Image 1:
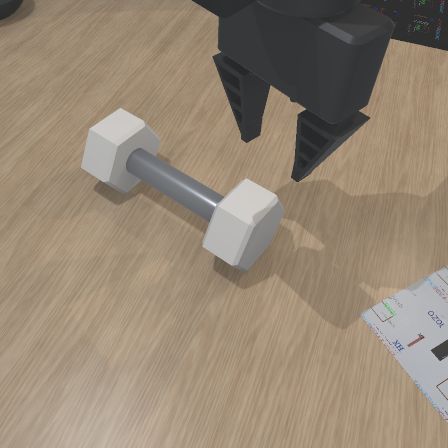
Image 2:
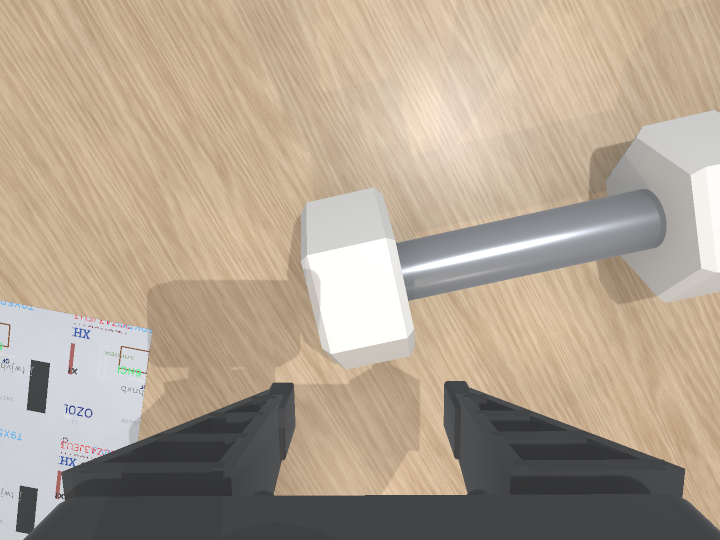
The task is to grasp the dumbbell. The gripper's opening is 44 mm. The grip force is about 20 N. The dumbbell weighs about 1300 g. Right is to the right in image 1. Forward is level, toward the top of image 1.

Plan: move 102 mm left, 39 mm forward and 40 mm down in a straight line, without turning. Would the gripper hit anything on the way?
Yes.
